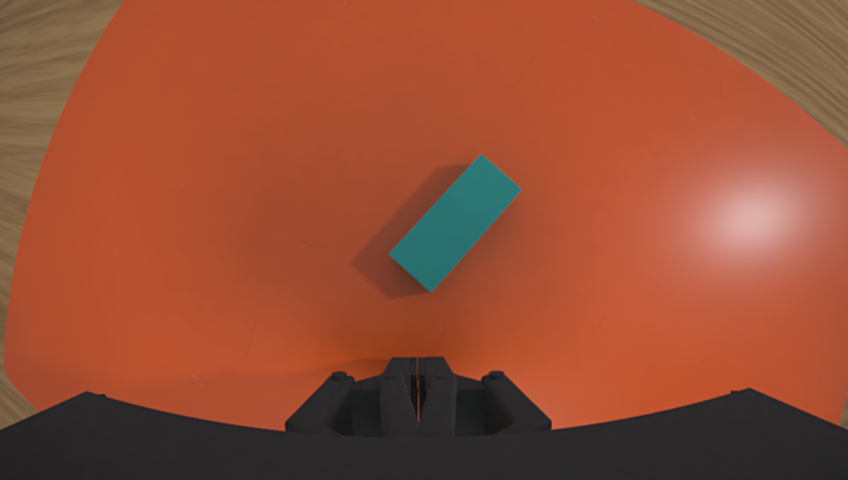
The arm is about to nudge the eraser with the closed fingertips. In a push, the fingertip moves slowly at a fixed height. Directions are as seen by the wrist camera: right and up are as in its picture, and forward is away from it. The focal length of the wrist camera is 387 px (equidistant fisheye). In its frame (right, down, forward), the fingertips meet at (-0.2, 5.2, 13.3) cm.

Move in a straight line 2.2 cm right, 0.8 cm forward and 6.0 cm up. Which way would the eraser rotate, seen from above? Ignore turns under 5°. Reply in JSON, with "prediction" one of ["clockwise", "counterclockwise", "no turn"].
{"prediction": "no turn"}
